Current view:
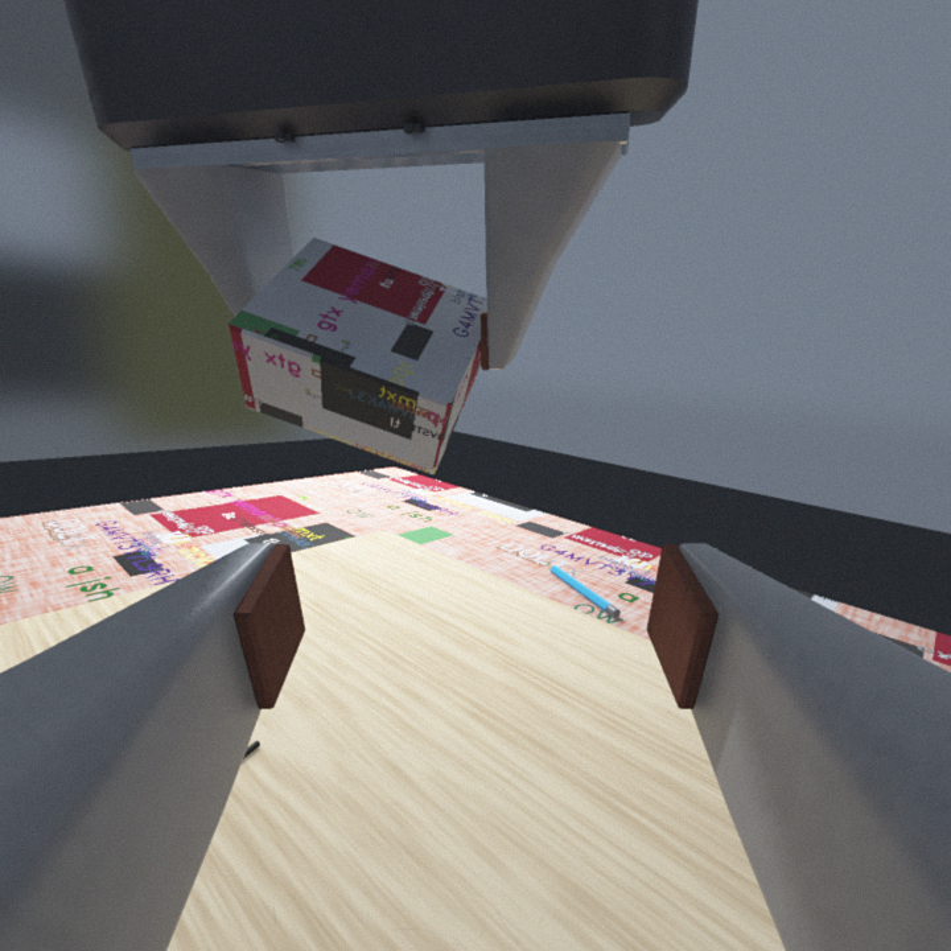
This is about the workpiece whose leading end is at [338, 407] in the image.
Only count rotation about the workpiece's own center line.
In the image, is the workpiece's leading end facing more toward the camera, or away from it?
Toward
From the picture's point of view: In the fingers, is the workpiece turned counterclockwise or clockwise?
Clockwise
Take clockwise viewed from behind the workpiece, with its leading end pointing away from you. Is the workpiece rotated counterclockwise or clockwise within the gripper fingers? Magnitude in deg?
19.2° counterclockwise
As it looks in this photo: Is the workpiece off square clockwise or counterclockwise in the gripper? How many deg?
19.2° clockwise
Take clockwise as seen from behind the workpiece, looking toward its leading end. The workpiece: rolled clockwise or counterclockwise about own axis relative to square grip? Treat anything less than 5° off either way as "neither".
Counterclockwise
